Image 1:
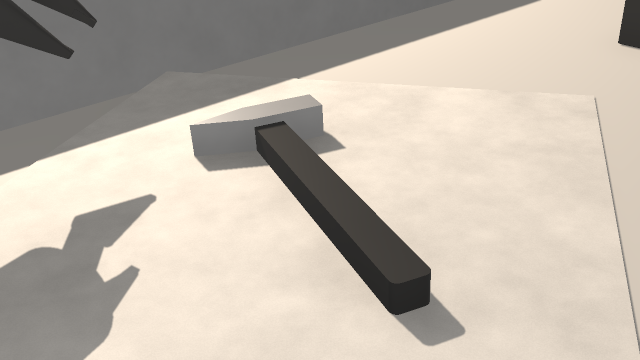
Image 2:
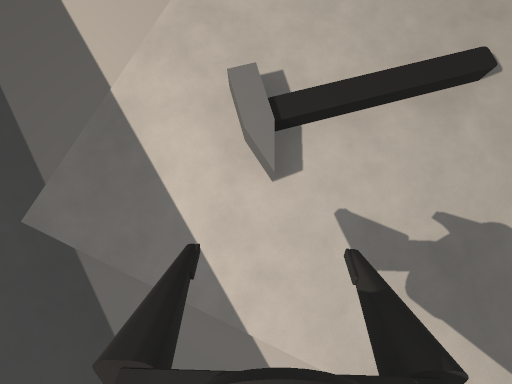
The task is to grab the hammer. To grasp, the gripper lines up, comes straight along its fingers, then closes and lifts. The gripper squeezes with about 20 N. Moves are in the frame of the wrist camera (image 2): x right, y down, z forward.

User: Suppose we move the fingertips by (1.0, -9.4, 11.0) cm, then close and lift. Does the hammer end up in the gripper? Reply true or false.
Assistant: true

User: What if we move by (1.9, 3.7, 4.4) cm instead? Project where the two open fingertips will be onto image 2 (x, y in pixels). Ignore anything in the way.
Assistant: (242, 288) and (352, 291)

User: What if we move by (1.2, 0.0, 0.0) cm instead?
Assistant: (222, 246) and (367, 251)
